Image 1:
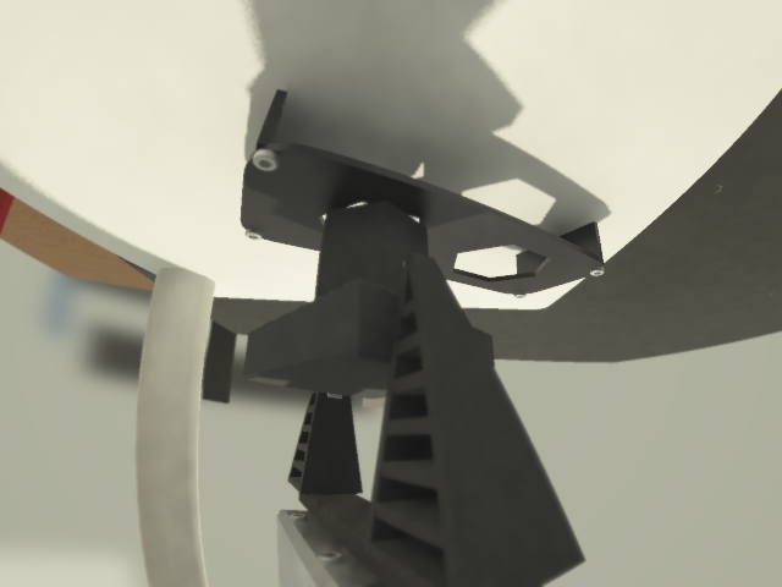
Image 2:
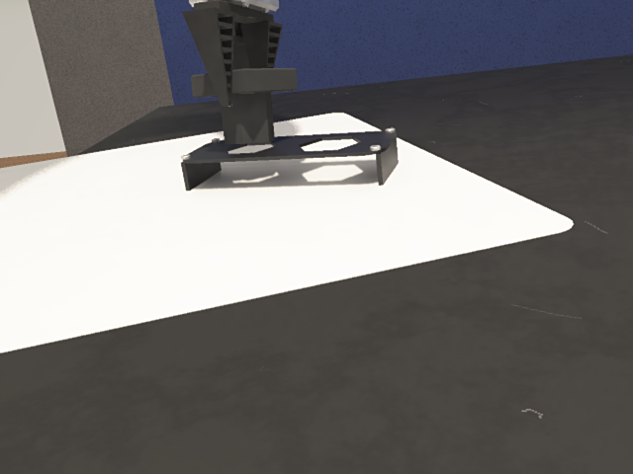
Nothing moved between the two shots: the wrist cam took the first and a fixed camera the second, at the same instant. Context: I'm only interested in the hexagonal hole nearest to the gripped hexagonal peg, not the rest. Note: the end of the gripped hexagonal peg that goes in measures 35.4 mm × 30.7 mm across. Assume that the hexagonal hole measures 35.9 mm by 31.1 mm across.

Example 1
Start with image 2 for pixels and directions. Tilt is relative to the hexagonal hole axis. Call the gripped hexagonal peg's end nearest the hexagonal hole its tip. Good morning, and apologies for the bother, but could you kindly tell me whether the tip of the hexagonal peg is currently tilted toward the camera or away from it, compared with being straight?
Toward

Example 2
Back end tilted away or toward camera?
away

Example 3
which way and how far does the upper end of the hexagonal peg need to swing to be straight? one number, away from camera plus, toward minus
-9°

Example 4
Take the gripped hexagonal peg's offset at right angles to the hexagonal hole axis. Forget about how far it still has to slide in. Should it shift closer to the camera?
Yes

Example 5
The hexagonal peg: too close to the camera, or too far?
Too far

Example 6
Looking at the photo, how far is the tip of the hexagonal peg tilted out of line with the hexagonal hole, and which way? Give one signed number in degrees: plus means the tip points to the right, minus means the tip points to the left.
-4°
